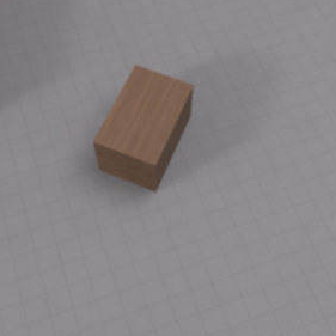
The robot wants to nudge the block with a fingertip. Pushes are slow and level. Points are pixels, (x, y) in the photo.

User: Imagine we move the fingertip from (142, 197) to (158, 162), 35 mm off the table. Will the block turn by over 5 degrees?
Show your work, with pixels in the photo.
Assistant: In the photo, it goes mostly up.
The center of mass is at (145, 128). Projected to the push's height, it's at (145, 117).
The push's line passes right of the center of mass.
Pushing up, right of the center of mass, turns it counterclockwise.
Answer: Yes.
